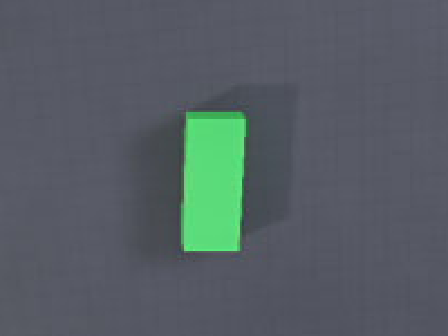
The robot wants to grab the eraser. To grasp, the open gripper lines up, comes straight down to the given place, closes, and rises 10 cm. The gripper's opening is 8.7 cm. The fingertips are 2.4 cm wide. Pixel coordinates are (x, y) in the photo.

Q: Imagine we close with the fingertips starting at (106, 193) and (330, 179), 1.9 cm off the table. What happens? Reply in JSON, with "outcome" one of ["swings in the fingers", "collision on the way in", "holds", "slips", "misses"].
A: {"outcome": "misses"}
